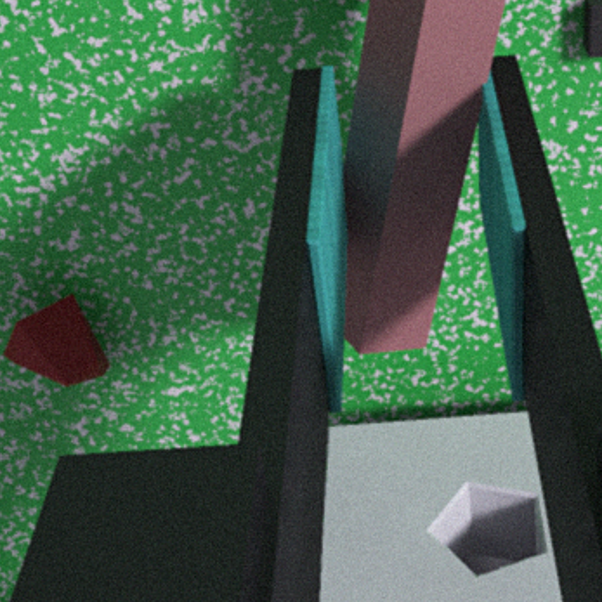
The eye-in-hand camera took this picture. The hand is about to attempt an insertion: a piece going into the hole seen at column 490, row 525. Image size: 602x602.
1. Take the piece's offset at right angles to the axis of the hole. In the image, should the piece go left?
No
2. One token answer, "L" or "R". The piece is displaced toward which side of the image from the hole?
L
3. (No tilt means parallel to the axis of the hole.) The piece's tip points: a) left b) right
a
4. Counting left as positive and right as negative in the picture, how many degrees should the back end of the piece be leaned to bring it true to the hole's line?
14°
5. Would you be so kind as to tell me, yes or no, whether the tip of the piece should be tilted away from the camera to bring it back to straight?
No
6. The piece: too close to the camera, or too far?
Too far
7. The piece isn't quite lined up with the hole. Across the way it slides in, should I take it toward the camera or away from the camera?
toward
